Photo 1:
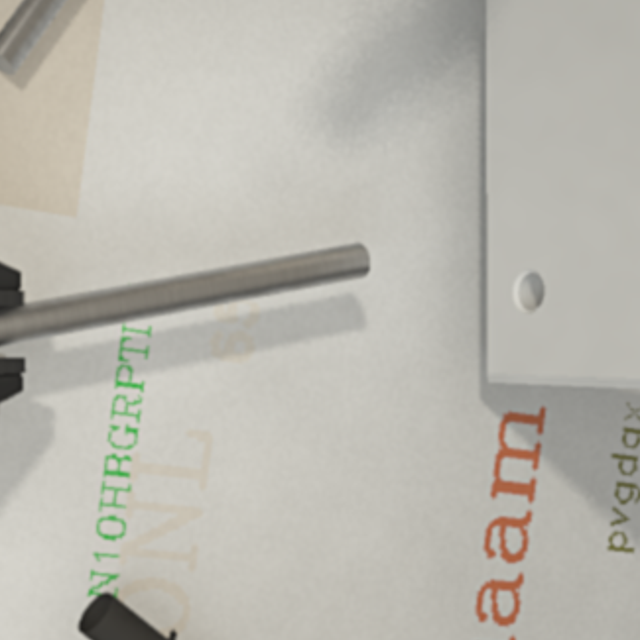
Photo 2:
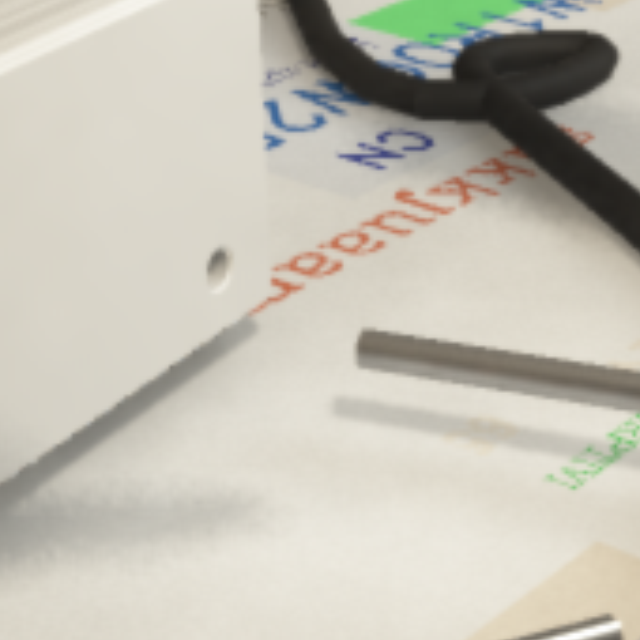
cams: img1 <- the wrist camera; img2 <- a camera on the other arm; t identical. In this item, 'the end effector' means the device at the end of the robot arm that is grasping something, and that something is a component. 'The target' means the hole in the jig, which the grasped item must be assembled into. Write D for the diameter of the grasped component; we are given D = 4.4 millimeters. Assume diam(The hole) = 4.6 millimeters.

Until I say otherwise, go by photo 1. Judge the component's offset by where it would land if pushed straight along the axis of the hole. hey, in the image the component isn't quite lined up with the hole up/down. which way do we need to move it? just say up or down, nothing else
down
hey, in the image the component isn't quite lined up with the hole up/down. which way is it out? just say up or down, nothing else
up
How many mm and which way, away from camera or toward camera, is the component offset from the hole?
3.2 mm away from the camera.
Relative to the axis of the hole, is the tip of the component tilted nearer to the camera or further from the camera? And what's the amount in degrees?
1.1° further
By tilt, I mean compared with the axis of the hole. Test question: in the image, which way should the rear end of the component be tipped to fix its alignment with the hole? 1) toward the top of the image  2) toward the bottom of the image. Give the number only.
1
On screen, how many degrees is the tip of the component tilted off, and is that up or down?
9.2°, up
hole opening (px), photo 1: (528, 291)
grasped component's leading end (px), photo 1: (359, 260)
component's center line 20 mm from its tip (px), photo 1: (210, 288)
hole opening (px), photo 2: (220, 269)
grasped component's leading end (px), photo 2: (362, 348)
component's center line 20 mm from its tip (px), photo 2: (535, 375)
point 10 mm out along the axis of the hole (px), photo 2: (294, 288)
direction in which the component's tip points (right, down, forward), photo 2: [-0.95, -0.18, 0.27]
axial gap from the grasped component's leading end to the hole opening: 21.3 mm
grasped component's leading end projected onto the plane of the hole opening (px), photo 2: (201, 306)
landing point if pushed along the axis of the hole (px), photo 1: (511, 260)
